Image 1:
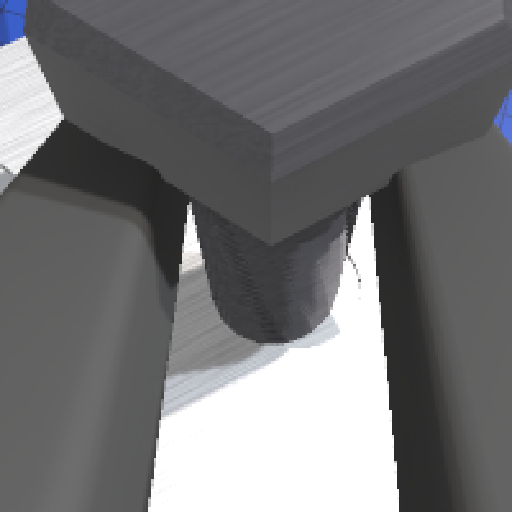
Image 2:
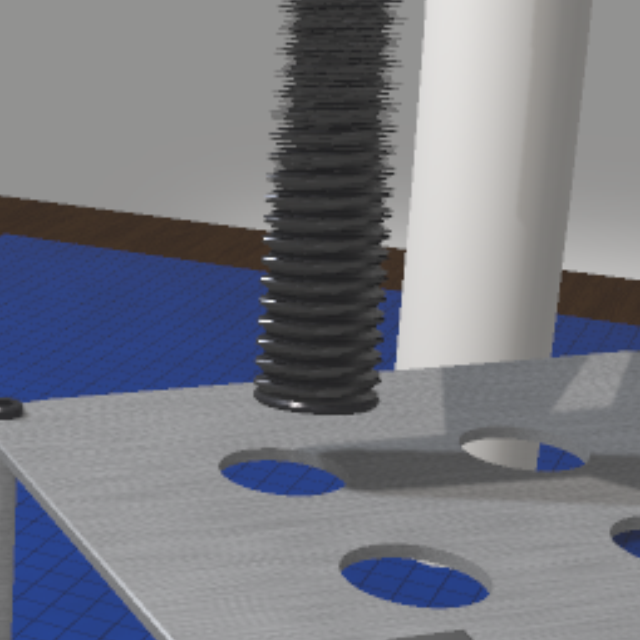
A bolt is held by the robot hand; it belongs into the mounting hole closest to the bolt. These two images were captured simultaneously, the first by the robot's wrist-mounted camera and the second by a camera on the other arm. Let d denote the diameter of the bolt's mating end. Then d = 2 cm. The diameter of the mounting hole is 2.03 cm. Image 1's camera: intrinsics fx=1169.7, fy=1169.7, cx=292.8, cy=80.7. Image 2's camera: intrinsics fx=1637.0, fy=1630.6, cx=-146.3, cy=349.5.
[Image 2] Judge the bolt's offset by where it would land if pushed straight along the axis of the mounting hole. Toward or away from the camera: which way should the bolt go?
Toward the camera
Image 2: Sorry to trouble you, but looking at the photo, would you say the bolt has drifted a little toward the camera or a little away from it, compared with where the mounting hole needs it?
away
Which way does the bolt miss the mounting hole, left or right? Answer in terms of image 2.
right
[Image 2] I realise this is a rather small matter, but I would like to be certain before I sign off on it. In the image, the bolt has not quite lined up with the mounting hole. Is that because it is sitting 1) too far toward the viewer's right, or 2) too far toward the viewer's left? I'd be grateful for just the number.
1
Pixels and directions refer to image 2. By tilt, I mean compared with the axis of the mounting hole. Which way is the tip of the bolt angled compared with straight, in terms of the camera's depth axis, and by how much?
Toward the camera, 7°
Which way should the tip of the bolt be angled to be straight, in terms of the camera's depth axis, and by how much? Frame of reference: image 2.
Away from the camera, 7°
